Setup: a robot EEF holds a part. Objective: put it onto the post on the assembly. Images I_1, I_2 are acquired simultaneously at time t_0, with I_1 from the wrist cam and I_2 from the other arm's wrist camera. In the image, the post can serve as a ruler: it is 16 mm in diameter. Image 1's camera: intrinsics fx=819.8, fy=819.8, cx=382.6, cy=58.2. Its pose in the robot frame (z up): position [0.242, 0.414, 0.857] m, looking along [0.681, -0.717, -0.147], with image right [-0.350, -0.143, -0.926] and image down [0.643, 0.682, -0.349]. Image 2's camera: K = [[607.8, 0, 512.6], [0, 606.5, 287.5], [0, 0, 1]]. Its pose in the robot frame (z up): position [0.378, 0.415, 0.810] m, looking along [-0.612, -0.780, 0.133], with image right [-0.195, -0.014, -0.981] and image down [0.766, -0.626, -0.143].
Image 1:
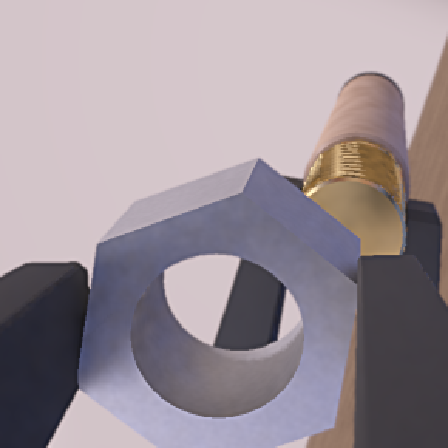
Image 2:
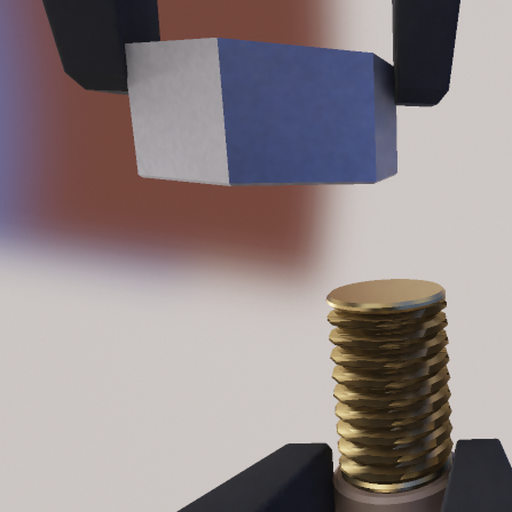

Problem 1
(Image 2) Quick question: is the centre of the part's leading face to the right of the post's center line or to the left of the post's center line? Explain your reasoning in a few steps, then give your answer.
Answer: Leading end at [281, 176], post at [386, 290]
Gap along the axis ≈ 15.0 mm
Pushed straight on, it lands at [293, 296]
Its miss has a component of 94.1 px to the left
Scale that way ≈ 8.06 px/mm
Offset = 94.1 / 8.06 = 11.7 mm
=> left
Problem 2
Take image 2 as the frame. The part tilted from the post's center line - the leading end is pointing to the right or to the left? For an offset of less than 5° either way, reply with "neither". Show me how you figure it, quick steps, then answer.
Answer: Leading end at [281, 176]
10 mm back along its center line: [276, 89]
If it were straight, that would be at [273, 89]
The difference has a component of 3.1 px to the right
At about 9.1 px/mm, that's 3.1 / 9.1 = 0.3 mm
Its rear end leans asin(0.3 / 10) = 2° that way, so its leading end points to the left
=> neither
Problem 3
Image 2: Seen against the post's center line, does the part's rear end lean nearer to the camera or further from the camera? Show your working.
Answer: Leading end at [281, 176]
10 mm back along its center line: [276, 89]
If it were straight, that would be at [273, 89]
The difference has a component of 0.4 px nearer to the camera
At about 1.12 px/mm, that's 0.4 / 1.12 = 0.4 mm
Its rear end leans asin(0.4 / 10) = 2° that way, so its leading end points further from the camera
=> nearer
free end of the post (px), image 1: [347, 234]
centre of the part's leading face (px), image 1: [238, 281]
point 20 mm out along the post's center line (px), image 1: [337, 292]
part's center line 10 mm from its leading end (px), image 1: [223, 320]
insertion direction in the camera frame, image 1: [0.01, -0.10, 1.00]
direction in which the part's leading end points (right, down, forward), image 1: [-0.03, -0.13, 0.99]
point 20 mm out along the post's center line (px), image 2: [377, 133]
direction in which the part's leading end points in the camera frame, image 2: [-0.03, 0.97, 0.25]
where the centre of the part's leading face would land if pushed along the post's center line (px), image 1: [259, 239]
